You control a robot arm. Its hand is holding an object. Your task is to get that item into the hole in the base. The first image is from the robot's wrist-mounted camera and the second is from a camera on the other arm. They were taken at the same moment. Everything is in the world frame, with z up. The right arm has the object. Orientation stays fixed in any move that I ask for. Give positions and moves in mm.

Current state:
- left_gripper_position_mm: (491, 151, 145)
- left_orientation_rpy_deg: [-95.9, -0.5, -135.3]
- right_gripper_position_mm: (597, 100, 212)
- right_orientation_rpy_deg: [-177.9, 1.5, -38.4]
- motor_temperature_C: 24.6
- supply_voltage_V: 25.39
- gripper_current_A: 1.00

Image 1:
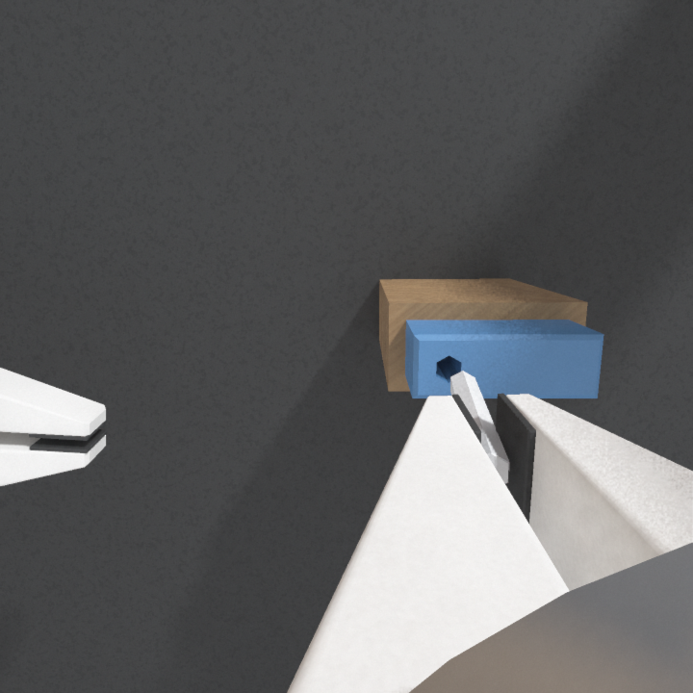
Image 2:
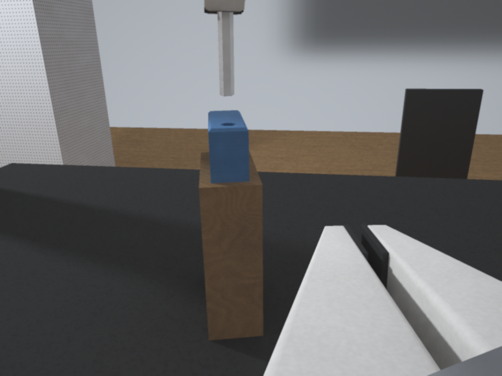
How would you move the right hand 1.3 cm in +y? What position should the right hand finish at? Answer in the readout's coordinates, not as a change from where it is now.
(597, 113, 212)
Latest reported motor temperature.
24.6 C
